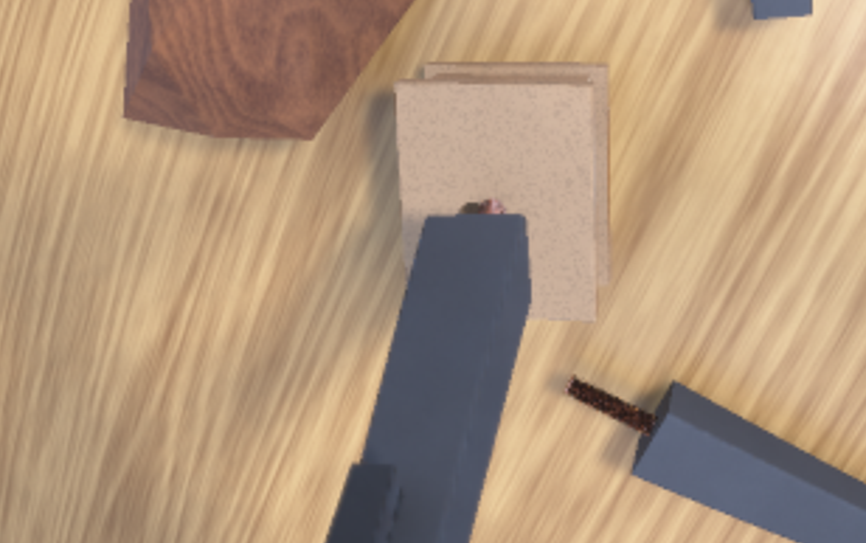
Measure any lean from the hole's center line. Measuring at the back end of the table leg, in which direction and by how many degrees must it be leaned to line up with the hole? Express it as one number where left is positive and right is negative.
+5.8°

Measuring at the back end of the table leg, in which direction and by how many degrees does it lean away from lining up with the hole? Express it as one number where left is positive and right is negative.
-5.8°

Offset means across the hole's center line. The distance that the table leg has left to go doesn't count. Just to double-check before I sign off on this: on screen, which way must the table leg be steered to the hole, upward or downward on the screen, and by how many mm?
Downward, 2.8 mm

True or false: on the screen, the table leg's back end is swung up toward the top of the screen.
False

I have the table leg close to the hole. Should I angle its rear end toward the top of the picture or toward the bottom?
Top

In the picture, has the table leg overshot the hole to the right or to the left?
It has overshot to the right.
